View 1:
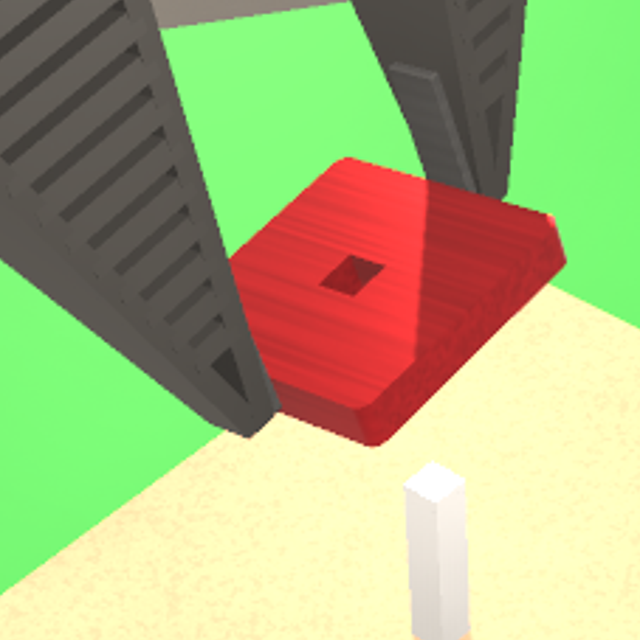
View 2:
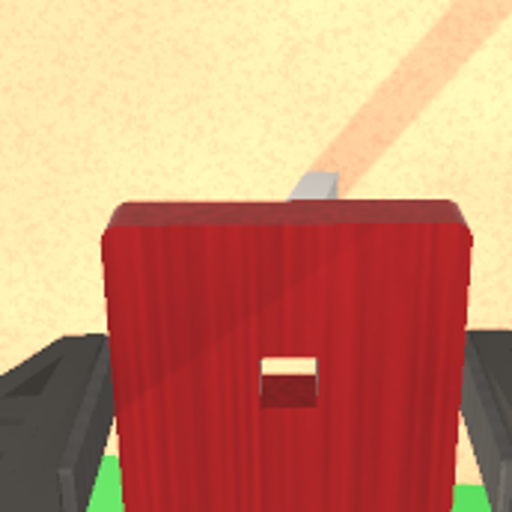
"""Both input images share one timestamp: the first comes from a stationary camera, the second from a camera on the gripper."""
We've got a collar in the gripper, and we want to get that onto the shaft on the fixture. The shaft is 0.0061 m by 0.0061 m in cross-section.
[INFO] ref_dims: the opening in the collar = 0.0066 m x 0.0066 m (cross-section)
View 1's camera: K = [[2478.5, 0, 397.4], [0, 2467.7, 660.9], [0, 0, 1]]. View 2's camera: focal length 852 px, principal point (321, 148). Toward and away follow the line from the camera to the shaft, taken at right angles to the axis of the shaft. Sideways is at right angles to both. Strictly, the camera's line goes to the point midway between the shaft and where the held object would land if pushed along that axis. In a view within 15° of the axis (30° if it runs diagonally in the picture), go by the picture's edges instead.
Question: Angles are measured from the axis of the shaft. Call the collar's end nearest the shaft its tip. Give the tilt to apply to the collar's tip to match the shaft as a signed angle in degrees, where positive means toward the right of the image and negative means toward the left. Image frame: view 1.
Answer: -13.7°
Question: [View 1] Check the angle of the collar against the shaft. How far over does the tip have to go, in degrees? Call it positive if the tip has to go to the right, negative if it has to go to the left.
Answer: -13.7°
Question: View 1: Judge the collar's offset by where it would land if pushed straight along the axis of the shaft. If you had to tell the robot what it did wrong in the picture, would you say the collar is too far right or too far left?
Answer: I'd say it's too far left.
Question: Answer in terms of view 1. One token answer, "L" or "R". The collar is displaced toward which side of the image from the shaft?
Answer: L
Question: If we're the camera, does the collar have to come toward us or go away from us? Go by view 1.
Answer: toward us
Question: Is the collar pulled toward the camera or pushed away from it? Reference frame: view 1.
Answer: pushed
